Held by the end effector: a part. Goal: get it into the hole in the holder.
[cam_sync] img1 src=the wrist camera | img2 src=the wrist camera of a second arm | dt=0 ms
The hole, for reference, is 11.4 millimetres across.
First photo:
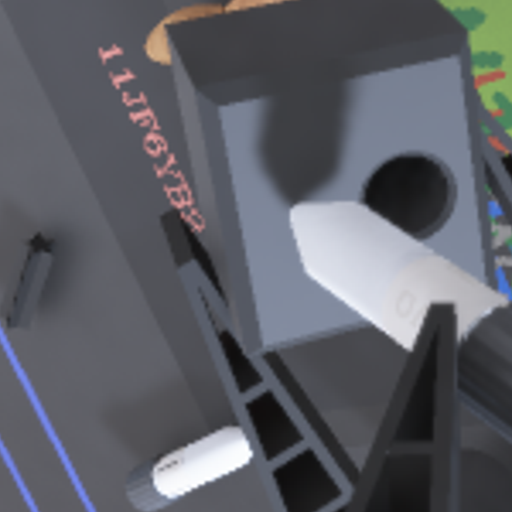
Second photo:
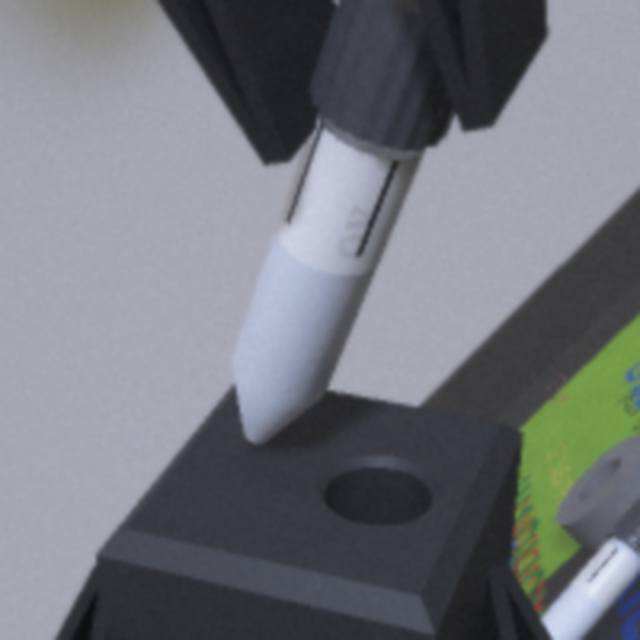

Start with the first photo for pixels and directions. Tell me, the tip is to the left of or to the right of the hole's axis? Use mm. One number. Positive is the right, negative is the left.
-14.9
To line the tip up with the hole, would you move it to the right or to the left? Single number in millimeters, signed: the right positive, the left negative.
+14.9
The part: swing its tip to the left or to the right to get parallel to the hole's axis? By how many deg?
Right, 19°
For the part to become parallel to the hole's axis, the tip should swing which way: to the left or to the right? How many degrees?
Right, 19°
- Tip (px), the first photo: (298, 213)
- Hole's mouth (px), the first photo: (408, 197)
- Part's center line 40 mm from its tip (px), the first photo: (492, 349)
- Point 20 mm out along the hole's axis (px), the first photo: (454, 262)
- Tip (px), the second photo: (256, 434)
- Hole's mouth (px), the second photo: (378, 489)
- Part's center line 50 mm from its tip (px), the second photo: (408, 29)
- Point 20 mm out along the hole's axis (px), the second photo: (386, 319)
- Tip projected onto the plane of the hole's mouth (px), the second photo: (256, 450)
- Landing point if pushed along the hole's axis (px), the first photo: (295, 207)
